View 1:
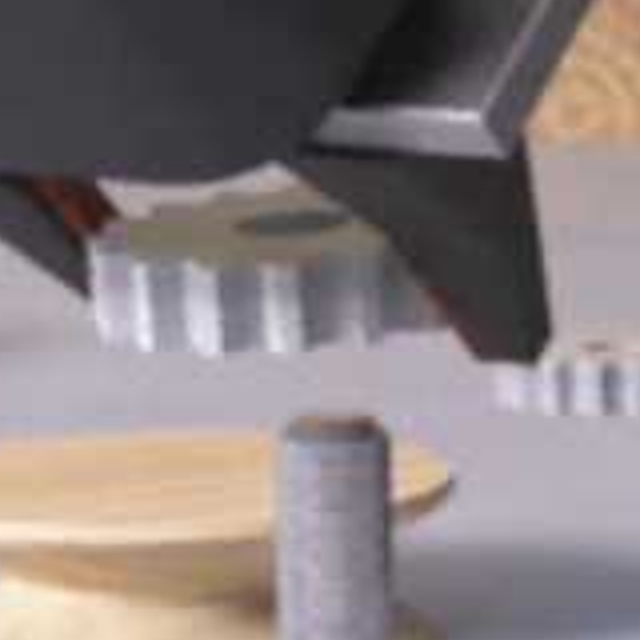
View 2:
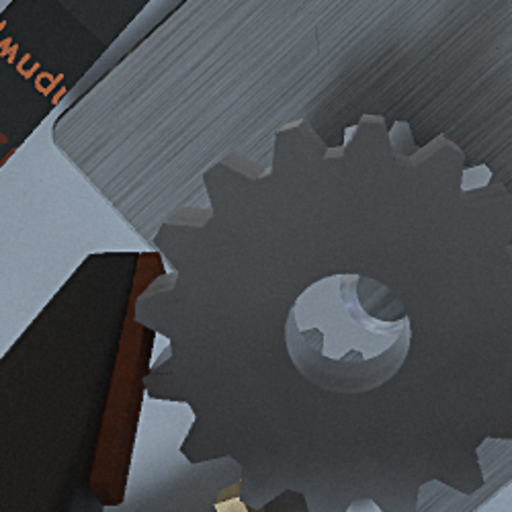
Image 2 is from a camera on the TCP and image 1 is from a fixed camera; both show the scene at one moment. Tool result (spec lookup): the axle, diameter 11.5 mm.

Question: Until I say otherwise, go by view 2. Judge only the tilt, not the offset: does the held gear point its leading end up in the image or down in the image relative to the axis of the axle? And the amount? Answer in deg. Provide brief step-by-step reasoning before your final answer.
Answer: Leading end at [350, 307]
10 mm back along its center line: [347, 339]
If it were straight, that would be at [346, 328]
The difference has a component of 10.8 px down in the image
At about 10.54 px/mm, that's 10.8 / 10.54 = 1.0 mm
Its rear end leans asin(1.0 / 10) = 6° that way, so its leading end points up in the image
So: 6° up
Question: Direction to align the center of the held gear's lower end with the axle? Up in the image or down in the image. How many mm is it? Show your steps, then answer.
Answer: Leading end at [350, 307], axle at [388, 290]
Gap along the axis ≈ 10.5 mm
Pushed straight on, it lands at [354, 290]
Its miss has a component of 0.4 px down in the image
Scale that way ≈ 8.47 px/mm
Offset = 0.4 / 8.47 = 0.0 mm
So: 0.0 mm
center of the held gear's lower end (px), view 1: [299, 307]
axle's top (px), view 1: [332, 414]
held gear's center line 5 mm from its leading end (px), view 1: [295, 258]
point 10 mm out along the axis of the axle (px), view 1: [330, 315]
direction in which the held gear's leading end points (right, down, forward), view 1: [0.06, 0.97, 0.22]
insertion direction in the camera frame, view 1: [0.01, 0.99, 0.13]
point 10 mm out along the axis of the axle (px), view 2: [388, 306]
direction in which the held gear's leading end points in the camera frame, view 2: [0.01, -0.18, 0.98]
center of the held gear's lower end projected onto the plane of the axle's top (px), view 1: [301, 411]
